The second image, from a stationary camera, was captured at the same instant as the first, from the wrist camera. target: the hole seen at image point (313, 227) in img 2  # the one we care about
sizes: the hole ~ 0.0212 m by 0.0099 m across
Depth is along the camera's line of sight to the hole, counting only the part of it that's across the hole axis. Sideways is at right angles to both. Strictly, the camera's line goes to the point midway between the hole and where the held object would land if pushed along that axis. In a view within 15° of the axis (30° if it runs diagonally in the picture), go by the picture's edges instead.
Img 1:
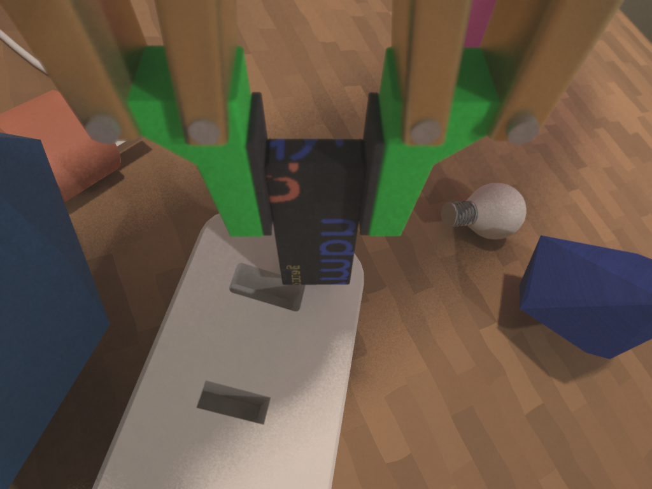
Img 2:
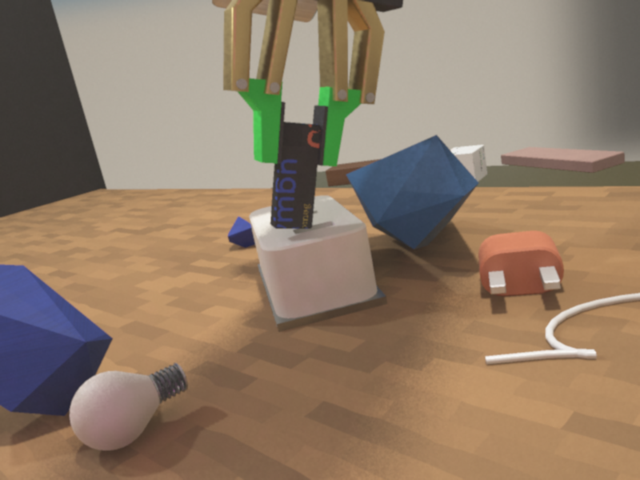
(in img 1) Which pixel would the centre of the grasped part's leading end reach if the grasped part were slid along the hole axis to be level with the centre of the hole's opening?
[312, 279]
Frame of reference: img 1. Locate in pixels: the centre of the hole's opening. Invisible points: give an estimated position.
[268, 286]
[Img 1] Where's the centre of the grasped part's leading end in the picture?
[316, 273]
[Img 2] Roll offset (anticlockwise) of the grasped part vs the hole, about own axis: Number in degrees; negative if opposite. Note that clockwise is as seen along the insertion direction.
12
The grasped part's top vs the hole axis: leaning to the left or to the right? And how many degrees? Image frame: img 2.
16 degrees right
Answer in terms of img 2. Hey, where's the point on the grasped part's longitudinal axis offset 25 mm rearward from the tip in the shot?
[294, 177]
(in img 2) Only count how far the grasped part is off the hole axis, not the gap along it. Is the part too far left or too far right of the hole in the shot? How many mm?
Left, 11.3 mm
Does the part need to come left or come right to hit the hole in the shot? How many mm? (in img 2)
Right, 11.3 mm
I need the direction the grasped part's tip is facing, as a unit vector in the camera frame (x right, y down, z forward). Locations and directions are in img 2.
[-0.09, 0.97, 0.22]
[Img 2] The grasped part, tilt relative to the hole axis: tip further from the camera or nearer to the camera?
nearer
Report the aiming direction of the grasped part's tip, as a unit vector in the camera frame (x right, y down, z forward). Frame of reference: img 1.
[-0.02, 0.52, 0.85]
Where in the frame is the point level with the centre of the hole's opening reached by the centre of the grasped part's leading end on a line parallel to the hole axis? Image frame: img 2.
[292, 235]
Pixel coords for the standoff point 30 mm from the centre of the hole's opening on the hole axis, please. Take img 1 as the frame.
[290, 238]
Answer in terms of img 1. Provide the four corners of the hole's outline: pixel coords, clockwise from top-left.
[238, 261], [306, 282], [298, 312], [227, 291]
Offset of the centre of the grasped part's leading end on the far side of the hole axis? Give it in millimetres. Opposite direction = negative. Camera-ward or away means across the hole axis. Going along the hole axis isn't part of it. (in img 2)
-8.1
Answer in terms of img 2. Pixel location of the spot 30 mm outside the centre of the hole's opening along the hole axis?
[302, 170]
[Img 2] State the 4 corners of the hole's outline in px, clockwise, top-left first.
[292, 229], [331, 220], [335, 224], [295, 234]
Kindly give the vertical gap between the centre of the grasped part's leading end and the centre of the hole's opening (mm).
4.4
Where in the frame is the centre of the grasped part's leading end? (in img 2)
[291, 227]
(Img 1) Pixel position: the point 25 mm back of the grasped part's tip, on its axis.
[315, 226]
